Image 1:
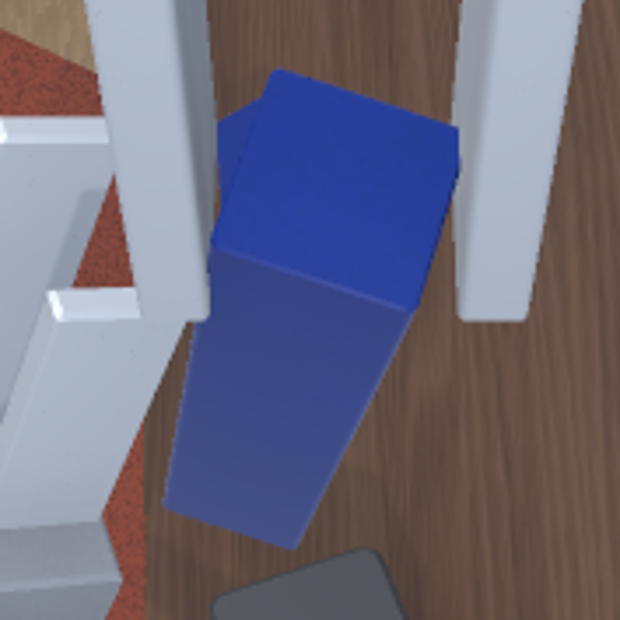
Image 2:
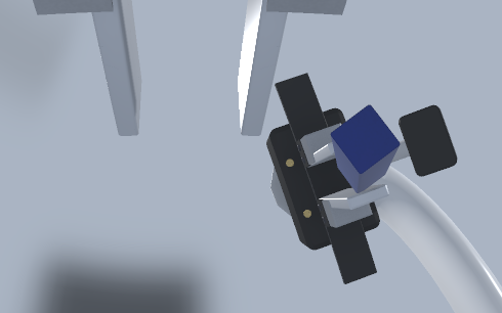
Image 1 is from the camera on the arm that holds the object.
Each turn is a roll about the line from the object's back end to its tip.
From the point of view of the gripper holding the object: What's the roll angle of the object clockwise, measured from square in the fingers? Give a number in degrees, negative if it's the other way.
+17
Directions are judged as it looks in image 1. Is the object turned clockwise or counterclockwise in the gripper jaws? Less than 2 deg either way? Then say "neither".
clockwise
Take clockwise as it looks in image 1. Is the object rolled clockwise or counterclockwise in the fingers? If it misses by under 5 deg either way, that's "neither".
clockwise
